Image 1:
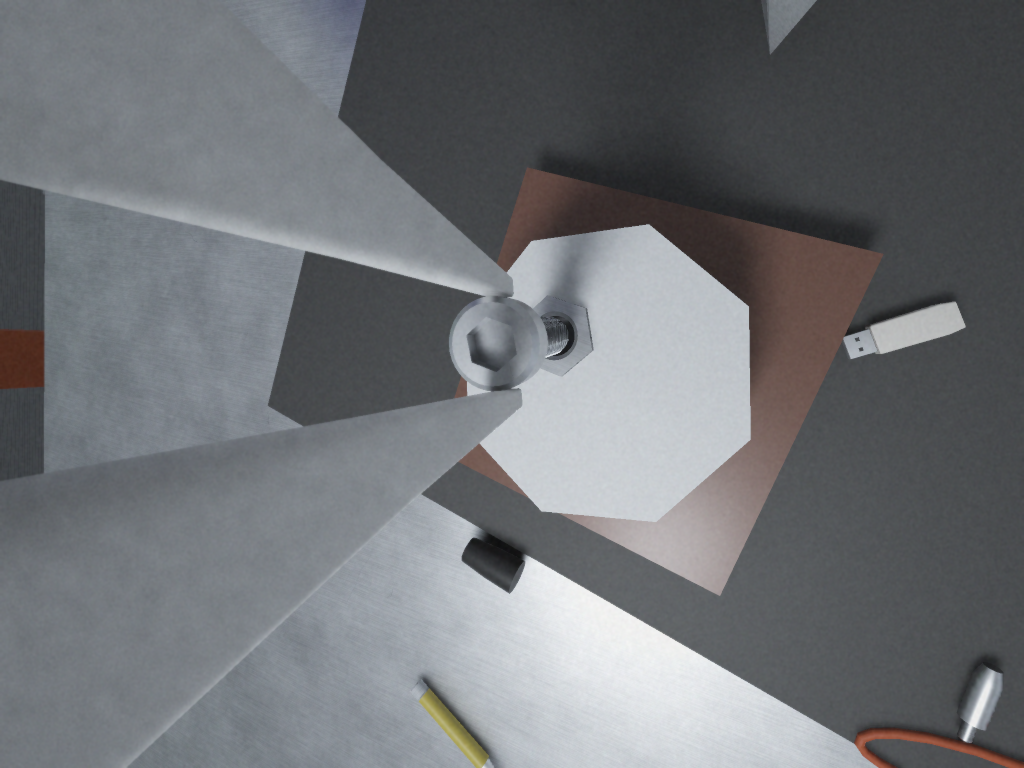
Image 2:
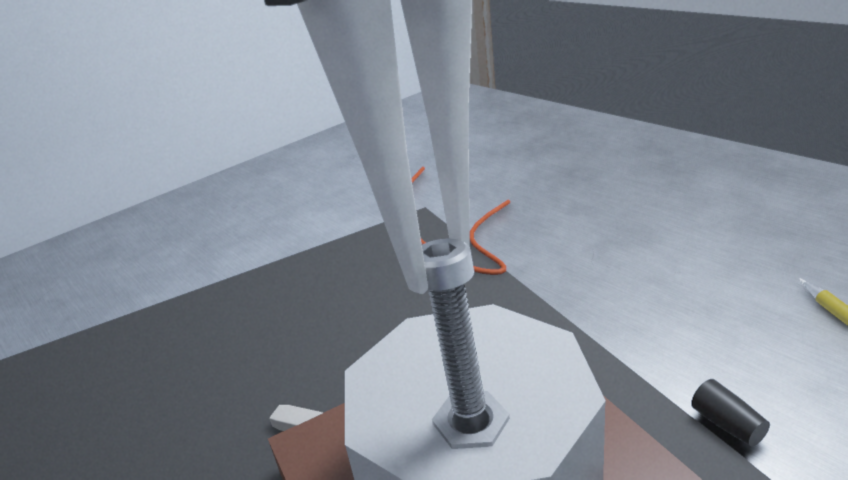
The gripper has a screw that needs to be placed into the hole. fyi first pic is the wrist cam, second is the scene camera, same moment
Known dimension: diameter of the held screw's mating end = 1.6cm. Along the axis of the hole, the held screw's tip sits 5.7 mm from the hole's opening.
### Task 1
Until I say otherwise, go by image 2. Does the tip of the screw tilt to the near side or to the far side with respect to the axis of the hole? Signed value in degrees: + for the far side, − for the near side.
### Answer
-8
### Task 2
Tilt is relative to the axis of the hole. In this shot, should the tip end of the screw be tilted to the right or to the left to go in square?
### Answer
It should be tilted to the left.
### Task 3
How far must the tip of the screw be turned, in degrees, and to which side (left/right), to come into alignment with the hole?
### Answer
3 degrees, left
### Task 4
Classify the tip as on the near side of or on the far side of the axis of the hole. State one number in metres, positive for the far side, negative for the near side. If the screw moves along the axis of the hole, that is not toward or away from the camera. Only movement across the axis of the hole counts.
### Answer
0.0004
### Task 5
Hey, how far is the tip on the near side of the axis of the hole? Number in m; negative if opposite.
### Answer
-0.0004
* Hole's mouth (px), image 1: (554,335)
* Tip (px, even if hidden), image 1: (550,336)
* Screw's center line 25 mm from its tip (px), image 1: (537,337)
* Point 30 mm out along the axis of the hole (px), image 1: (529,333)
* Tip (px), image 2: (469,407)
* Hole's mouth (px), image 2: (470,416)
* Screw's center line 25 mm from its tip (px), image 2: (460,361)
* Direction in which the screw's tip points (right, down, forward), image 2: [0.18, 0.90, 0.39]
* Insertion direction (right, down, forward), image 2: [0.12, 0.85, 0.51]
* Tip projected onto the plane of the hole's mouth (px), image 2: (470,415)
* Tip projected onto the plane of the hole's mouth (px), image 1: (554,336)
